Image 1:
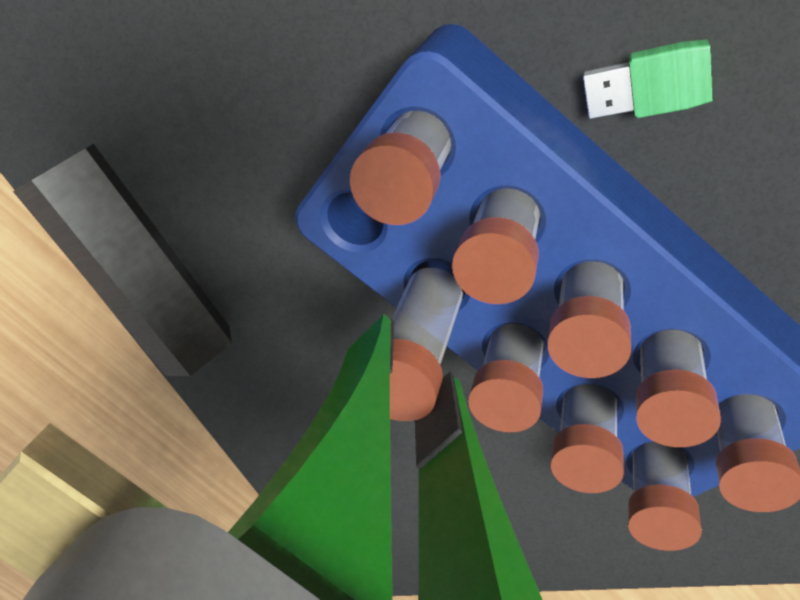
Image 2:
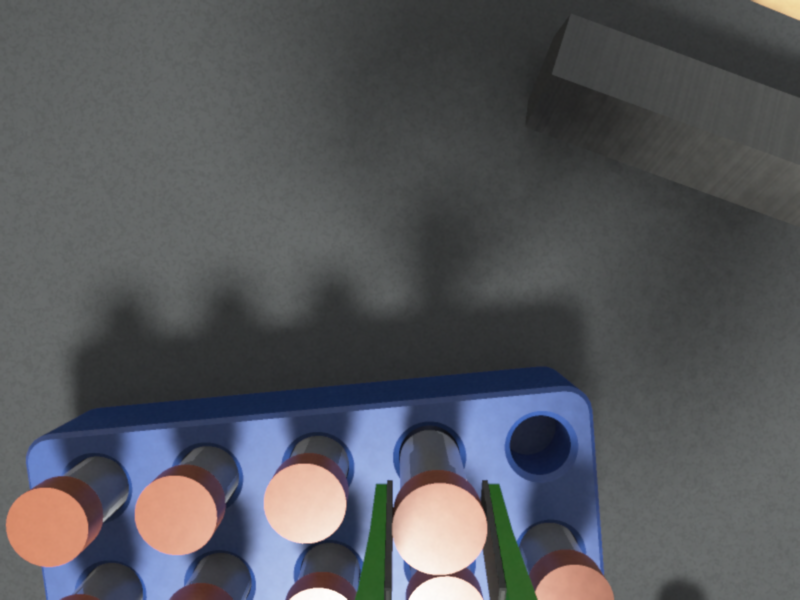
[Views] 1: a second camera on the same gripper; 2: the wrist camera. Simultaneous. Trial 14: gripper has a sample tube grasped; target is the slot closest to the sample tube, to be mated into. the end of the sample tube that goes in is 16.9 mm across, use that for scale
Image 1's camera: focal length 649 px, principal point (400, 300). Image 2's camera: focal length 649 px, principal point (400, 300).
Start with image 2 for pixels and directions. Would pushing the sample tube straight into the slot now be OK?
Yes. It's lined up and straight, so slide it straight in.

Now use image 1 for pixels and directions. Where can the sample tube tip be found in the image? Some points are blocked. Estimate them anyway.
(435, 289)

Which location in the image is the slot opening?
(436, 287)

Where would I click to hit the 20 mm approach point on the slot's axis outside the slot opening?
(421, 326)

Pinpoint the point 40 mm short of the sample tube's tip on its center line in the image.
(401, 376)

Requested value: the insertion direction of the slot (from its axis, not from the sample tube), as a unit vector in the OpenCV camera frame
[0.26, -0.56, 0.78]

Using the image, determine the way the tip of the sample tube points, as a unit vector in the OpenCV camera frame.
[0.26, -0.56, 0.78]

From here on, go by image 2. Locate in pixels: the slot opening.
(429, 457)

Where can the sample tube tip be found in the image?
(429, 458)

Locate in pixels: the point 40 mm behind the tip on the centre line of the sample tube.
(438, 518)

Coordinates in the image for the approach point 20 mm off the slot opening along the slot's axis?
(433, 483)

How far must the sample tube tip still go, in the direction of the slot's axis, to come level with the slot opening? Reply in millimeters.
1.1 mm

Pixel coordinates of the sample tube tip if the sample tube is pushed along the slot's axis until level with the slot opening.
(429, 457)

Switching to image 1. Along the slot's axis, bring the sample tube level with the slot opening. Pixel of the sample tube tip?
(436, 287)
